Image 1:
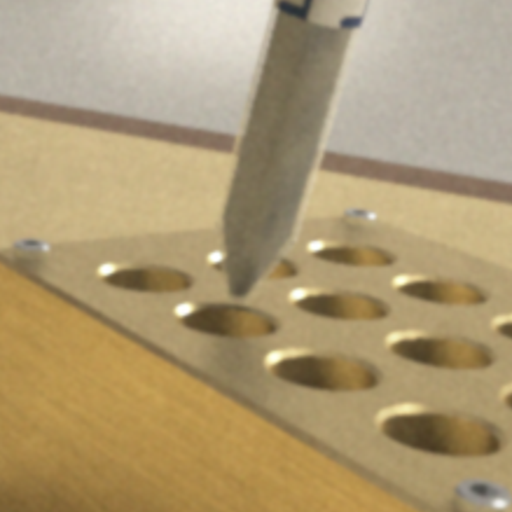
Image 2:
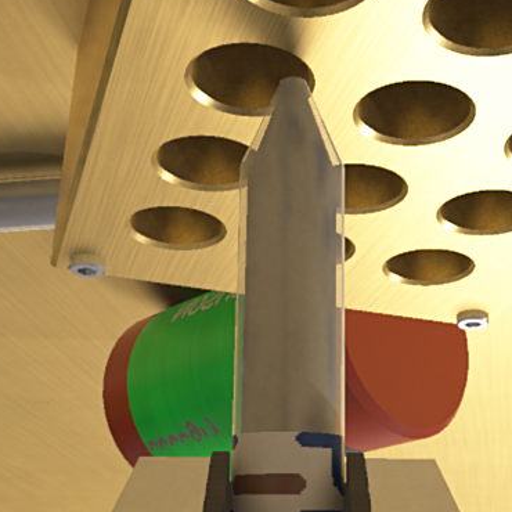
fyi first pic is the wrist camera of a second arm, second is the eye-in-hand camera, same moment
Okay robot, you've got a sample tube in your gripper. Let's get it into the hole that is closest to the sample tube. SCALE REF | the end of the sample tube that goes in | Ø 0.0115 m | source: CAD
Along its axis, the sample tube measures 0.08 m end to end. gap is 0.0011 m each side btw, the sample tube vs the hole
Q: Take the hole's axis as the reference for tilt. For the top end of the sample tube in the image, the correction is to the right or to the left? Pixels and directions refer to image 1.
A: left
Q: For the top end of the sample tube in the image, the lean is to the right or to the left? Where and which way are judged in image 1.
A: right
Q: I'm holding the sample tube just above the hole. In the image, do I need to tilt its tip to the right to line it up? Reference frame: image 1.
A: Yes
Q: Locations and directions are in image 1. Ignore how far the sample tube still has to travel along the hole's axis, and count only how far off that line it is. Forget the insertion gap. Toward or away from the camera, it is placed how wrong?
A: Too far away from the camera
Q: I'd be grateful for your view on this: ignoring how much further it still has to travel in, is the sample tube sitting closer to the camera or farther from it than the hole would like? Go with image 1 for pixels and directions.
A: farther
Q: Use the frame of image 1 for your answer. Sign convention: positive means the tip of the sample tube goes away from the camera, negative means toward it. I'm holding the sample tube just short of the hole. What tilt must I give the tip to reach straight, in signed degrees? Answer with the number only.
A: -5
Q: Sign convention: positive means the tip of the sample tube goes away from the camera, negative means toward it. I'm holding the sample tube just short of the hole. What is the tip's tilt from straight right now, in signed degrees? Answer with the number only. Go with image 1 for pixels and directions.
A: 5
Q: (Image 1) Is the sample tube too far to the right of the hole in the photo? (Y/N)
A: Y
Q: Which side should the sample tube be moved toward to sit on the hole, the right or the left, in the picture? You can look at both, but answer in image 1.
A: left
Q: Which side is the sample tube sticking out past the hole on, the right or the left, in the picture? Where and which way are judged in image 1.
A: right
